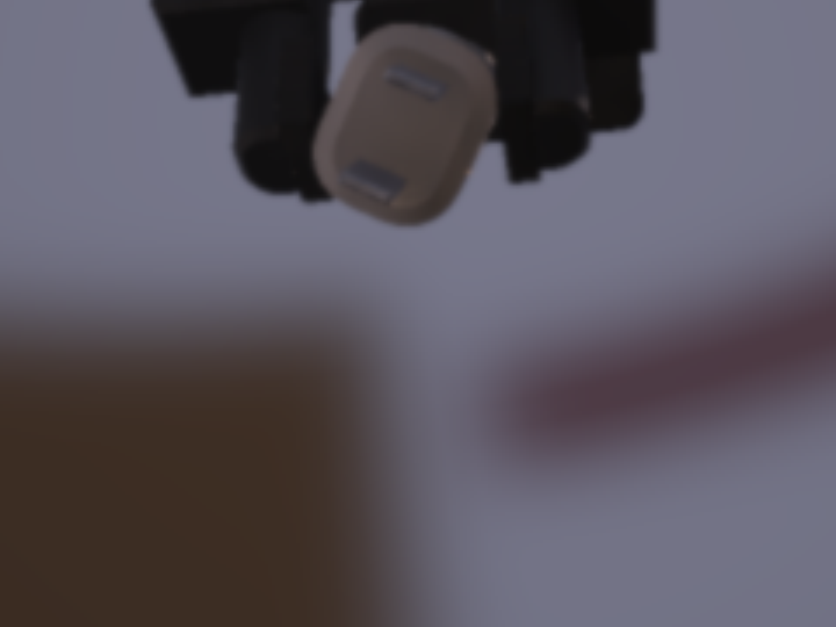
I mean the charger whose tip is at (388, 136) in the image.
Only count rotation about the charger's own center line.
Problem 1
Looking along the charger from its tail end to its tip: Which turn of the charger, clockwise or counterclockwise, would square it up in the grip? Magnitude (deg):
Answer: 29.7 deg clockwise
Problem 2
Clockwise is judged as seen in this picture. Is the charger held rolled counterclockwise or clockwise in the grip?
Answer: Clockwise
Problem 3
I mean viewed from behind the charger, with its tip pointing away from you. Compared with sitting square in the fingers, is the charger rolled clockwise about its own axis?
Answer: No
